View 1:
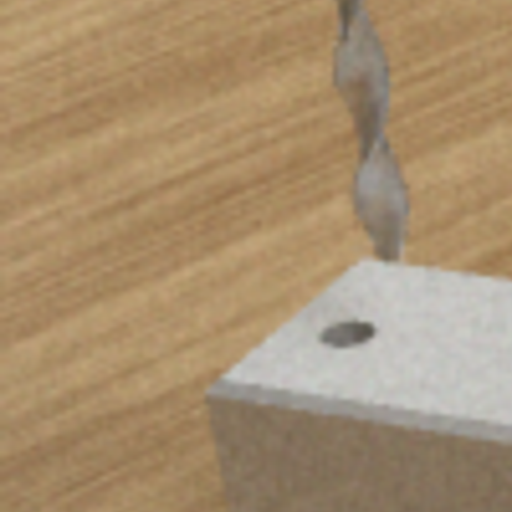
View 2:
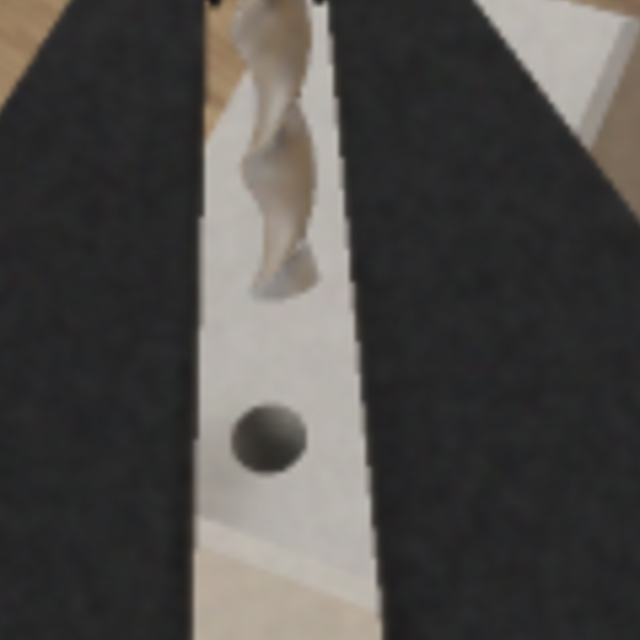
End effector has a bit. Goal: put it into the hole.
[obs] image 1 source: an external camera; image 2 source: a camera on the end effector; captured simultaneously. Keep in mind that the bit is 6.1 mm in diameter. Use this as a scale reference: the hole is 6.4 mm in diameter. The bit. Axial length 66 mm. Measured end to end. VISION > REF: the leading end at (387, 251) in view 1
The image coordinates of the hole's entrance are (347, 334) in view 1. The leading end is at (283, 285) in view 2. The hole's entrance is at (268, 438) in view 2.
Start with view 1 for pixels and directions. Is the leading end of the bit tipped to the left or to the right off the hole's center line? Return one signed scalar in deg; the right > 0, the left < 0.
-1.6
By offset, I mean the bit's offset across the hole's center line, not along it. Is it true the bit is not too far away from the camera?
Yes
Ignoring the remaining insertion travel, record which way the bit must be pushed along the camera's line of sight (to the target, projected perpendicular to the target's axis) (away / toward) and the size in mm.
Away, 4 mm
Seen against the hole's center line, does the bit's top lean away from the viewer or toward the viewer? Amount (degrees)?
4.7° toward
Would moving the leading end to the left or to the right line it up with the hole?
Left
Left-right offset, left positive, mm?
-6 mm
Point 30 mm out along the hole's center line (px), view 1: (301, 91)
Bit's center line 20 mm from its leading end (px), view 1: (363, 92)
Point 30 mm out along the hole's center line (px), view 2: (223, 211)
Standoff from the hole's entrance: 11 mm
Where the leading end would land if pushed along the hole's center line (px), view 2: (298, 366)
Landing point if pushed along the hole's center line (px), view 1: (404, 340)
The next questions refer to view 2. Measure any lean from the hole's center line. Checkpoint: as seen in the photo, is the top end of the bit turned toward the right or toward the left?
right
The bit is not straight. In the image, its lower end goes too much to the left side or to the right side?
left
